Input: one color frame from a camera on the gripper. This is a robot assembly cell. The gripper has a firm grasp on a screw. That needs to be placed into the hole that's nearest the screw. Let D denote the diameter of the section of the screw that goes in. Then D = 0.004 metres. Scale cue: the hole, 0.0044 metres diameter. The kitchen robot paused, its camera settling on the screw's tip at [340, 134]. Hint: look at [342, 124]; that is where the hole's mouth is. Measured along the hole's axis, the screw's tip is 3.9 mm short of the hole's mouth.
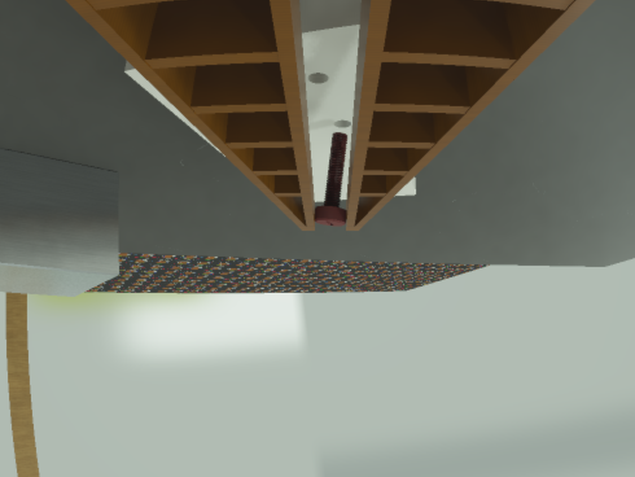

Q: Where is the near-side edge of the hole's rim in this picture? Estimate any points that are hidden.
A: [342, 120]
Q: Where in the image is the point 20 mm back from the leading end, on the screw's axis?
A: [330, 214]
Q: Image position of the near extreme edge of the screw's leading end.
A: [340, 132]
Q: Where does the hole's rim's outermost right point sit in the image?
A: [351, 124]
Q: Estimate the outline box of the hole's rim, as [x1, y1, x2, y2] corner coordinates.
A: [333, 120, 351, 127]
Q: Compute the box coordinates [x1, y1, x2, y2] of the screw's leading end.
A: [332, 131, 348, 137]
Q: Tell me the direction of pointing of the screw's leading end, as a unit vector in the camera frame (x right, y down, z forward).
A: [0.12, -0.99, 0.13]
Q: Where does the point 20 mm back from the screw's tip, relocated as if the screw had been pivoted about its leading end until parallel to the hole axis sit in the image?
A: [340, 213]
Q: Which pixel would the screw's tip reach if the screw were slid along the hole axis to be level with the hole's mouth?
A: [340, 120]
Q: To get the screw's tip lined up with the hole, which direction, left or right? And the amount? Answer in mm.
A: Right, 0.6 mm
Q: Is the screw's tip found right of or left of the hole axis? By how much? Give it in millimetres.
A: Left, 0.6 mm
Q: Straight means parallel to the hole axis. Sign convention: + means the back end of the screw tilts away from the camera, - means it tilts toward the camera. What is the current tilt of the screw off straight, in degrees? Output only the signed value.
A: +5
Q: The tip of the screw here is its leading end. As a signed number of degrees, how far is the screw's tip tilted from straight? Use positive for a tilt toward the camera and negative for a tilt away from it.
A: +5°
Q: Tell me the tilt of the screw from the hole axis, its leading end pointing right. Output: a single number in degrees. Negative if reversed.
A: 7
